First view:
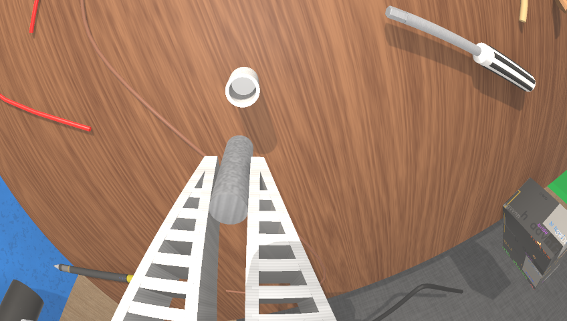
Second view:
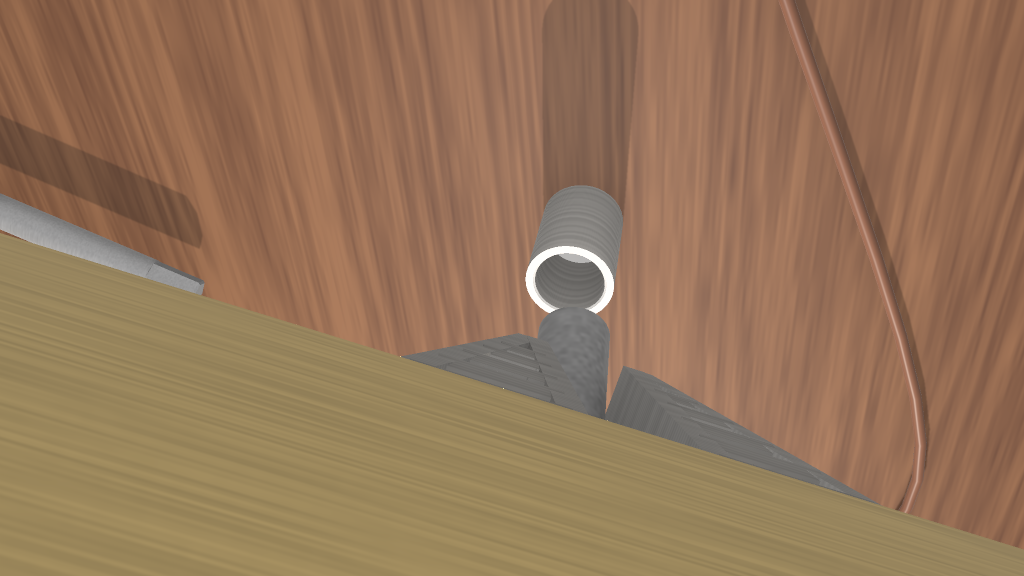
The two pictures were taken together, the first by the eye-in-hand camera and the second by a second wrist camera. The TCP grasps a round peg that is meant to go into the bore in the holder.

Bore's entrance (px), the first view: (242, 91)
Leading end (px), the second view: (573, 335)
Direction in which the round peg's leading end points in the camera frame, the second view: [0.13, -0.60, 0.79]
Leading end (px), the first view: (239, 147)

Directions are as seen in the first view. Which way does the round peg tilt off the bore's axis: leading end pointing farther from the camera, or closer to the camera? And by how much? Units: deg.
0°

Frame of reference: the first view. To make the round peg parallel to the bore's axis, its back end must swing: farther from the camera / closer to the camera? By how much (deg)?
0°
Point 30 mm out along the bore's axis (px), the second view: (542, 409)
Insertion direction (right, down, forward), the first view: [-0.12, -0.50, 0.86]
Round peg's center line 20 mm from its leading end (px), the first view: (233, 180)

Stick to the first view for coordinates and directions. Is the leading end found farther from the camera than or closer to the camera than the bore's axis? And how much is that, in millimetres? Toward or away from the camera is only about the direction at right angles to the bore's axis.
12.5 mm farther

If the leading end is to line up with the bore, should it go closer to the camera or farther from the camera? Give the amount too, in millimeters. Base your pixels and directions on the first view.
12.5 mm closer
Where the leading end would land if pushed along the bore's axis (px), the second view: (595, 222)
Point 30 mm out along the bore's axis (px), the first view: (239, 114)

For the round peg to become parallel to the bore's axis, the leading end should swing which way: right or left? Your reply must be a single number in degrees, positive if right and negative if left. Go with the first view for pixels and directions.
-3

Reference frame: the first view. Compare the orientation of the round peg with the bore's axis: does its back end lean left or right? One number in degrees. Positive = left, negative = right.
3
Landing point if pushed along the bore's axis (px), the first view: (242, 118)
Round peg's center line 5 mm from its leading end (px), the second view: (571, 360)
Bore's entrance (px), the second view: (569, 283)
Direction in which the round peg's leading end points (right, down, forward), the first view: [-0.06, -0.49, 0.87]
